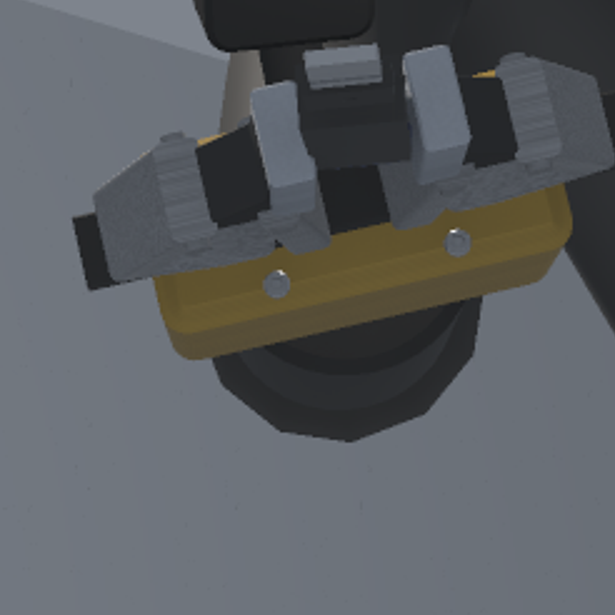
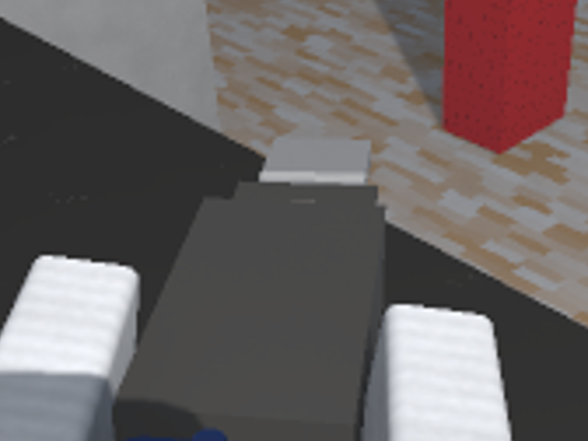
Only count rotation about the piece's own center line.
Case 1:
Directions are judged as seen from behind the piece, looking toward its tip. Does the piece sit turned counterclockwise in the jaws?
yes

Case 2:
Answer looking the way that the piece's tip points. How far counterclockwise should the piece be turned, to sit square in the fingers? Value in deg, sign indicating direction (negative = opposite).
-8.5
